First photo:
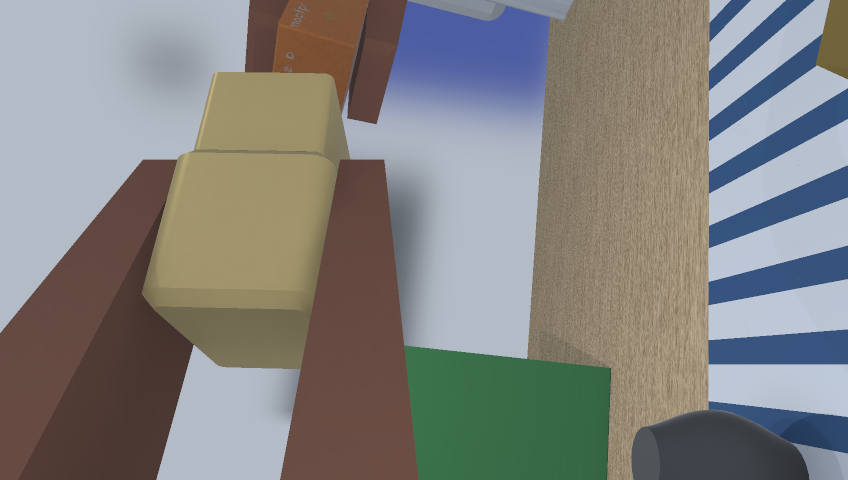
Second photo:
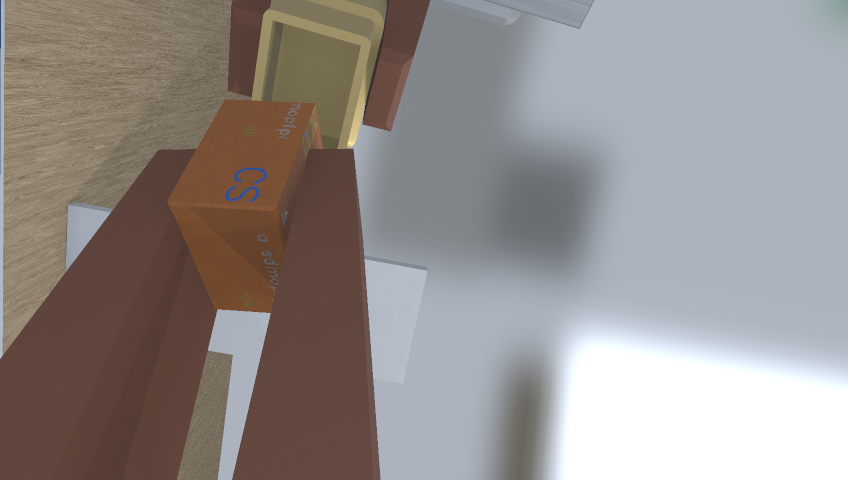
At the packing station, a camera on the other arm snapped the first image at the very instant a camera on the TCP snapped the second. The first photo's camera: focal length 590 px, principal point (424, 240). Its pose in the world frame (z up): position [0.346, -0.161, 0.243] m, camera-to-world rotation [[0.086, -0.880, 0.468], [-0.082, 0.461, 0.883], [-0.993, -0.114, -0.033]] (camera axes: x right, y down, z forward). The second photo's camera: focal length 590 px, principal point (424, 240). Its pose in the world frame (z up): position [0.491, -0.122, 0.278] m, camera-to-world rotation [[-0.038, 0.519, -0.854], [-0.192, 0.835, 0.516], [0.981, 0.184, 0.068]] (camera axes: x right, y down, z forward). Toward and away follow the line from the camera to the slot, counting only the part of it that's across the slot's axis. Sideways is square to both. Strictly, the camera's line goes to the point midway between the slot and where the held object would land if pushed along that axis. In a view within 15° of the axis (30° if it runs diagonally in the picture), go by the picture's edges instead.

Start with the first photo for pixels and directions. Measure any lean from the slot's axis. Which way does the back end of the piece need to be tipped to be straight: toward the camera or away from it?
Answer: The back end needs to be tipped toward the camera.

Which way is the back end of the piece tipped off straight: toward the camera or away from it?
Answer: The back end is tipped away from the camera.

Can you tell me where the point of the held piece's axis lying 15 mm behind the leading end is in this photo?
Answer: (324, 43)

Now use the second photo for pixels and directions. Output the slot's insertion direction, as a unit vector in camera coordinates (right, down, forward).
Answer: [-0.02, -0.53, 0.85]

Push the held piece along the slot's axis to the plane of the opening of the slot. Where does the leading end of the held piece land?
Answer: (297, 126)

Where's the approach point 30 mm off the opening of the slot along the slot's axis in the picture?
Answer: (266, 181)

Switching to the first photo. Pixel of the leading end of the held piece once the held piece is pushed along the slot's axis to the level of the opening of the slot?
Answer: (298, 149)

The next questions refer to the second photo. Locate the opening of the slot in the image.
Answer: (305, 97)

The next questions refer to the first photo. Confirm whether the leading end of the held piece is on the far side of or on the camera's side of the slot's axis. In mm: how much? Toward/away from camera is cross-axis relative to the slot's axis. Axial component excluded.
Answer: Far side, 4.7 mm

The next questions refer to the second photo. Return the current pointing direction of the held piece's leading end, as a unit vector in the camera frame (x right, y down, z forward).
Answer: [0.09, -0.72, 0.69]

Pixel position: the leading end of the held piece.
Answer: (283, 158)

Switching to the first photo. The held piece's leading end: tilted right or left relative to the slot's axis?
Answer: Left

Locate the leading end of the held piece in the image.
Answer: (308, 87)

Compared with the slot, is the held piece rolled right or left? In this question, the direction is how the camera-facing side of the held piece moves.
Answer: Right

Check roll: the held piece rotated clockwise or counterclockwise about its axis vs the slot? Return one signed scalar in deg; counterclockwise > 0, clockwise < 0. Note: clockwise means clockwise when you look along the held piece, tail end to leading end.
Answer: +16

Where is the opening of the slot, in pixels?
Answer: (290, 129)

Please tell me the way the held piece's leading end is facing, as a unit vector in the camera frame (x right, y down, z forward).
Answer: [-0.06, 0.73, -0.69]

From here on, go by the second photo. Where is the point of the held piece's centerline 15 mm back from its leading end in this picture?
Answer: (254, 231)

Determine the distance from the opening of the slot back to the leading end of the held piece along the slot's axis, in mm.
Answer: 12.7 mm

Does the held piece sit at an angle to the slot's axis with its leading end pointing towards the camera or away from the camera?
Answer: Towards

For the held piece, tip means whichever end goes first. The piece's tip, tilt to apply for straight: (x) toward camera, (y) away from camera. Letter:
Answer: y
